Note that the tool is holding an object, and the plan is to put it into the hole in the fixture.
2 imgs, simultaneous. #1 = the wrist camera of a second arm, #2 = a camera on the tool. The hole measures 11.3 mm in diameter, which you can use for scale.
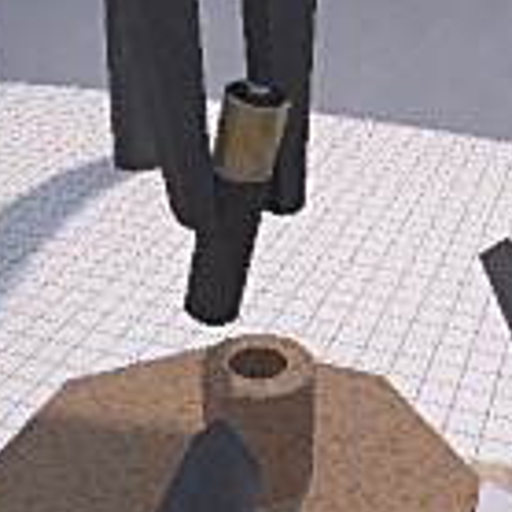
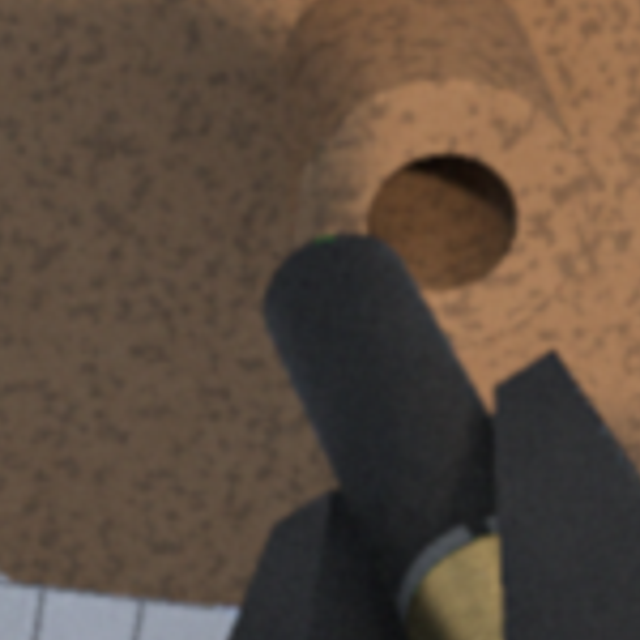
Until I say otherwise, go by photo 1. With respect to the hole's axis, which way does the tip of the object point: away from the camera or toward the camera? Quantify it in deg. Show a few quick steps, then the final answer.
If it were straight, the object would be seen about 60° from end-on
It's seen about 51° from end-on
Its back end leans 60 - 51 = 9° toward the camera, so its tip points away from the camera
=> 9° away
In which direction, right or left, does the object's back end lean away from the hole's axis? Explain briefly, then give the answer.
Tip at (211, 309)
30 mm back along its center line: (240, 168)
If it were straight, that would be at (206, 154)
The difference has a component of 33.9 px right
At about 6.01 px/mm, that's 33.9 / 6.01 = 5.6 mm
Its back end leans asin(5.6 / 30) = 11° that way, so its tip points left
=> right
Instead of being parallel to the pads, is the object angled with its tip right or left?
left
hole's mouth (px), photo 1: (258, 362)
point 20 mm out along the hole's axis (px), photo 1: (257, 268)
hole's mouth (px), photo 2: (442, 223)
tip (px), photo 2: (334, 295)
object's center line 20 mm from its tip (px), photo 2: (426, 473)
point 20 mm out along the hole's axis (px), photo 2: (477, 358)
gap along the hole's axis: 10.8 mm
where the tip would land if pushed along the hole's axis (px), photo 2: (324, 225)
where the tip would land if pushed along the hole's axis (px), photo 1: (213, 358)
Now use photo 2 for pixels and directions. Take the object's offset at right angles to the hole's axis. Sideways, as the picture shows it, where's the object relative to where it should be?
Too far left
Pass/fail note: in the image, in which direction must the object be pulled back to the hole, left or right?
Right
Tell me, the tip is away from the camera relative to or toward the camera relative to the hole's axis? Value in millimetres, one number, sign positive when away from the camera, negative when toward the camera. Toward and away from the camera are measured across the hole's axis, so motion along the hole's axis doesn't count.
-1.7
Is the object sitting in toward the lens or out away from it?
in
